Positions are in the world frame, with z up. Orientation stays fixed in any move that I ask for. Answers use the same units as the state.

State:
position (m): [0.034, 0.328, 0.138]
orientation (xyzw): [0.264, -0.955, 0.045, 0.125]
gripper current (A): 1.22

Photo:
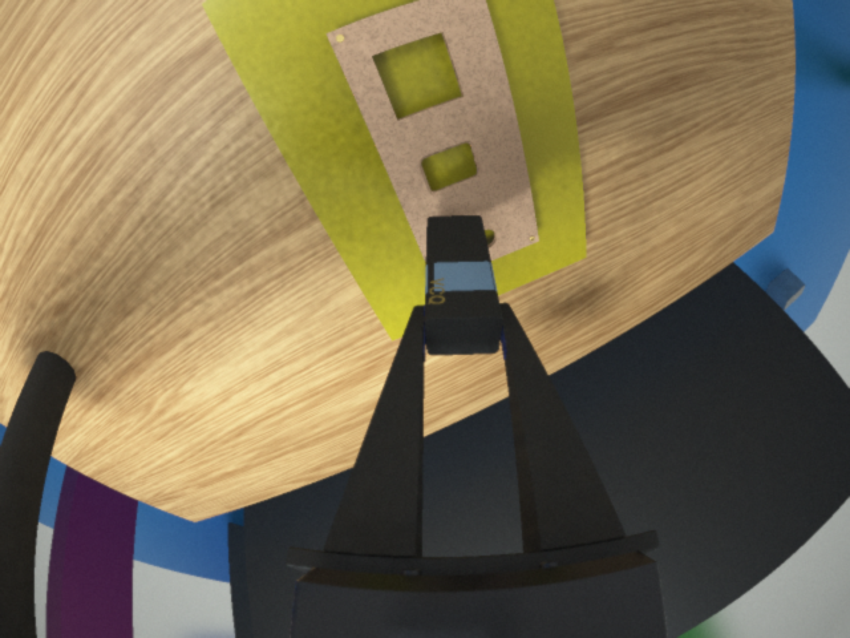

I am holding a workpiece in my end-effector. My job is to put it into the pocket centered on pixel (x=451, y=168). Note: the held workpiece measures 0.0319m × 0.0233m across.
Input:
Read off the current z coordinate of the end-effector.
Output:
0.138 m
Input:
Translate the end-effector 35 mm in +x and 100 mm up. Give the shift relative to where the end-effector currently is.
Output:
[0.035, 0.000, 0.100]
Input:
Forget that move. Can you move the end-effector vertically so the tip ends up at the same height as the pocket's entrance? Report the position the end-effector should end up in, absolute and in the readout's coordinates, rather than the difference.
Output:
[0.034, 0.328, 0.108]
